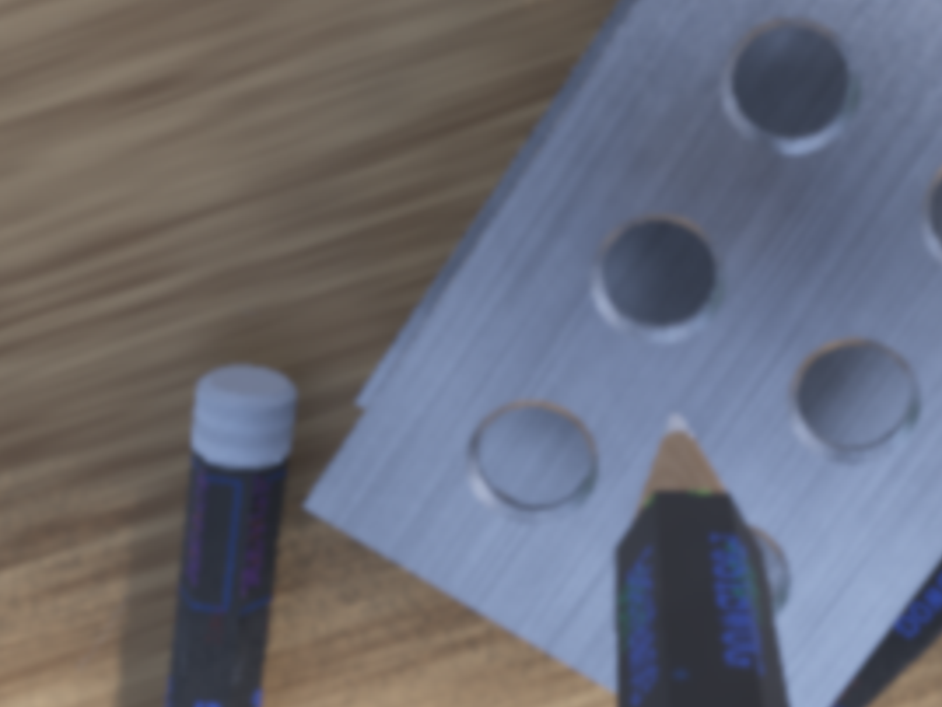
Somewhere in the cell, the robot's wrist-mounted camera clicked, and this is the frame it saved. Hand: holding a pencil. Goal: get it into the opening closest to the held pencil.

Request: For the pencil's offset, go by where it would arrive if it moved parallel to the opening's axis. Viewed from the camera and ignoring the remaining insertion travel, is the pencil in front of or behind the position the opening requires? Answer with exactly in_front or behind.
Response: behind
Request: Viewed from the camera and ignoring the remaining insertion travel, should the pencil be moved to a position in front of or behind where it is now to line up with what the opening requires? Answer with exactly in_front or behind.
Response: in_front
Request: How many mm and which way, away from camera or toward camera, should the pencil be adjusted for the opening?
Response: 3.7 mm toward the camera.
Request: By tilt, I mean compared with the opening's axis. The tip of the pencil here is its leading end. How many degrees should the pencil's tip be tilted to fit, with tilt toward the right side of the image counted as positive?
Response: 4°
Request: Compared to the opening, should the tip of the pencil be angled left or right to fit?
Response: Right.
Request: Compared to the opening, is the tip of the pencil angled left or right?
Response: Left.
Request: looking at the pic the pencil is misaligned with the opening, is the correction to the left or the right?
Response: to the left
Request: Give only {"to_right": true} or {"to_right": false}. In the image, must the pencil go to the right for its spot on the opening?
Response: {"to_right": false}
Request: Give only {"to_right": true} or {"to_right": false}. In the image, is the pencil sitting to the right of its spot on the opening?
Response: {"to_right": true}
